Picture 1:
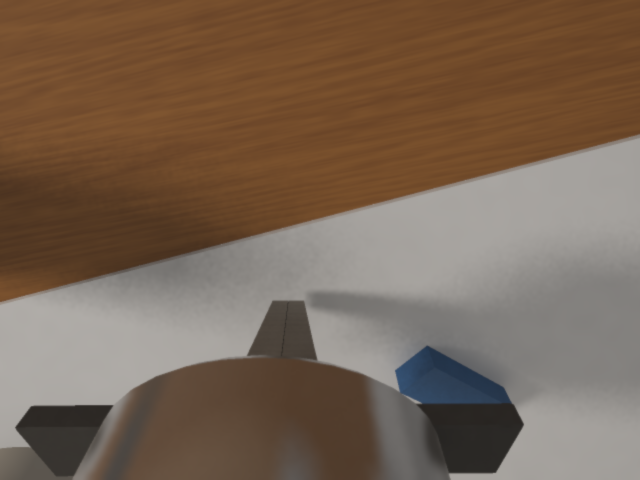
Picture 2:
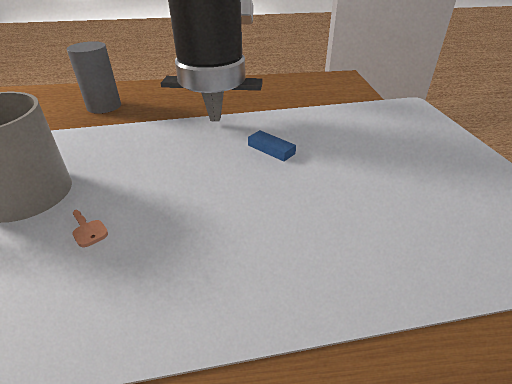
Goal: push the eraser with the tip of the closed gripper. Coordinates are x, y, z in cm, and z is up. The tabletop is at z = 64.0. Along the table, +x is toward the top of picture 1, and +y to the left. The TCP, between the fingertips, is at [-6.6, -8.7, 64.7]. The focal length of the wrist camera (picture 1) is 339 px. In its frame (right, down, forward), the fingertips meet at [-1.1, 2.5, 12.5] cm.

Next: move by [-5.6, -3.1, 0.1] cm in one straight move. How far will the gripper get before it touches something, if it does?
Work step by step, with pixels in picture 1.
Path of the gripper's tip: [288, 308] to [362, 400]
Height above the table: 0.7 cm to 0.8 cm
Nothing is in the way.
Answer: All the way
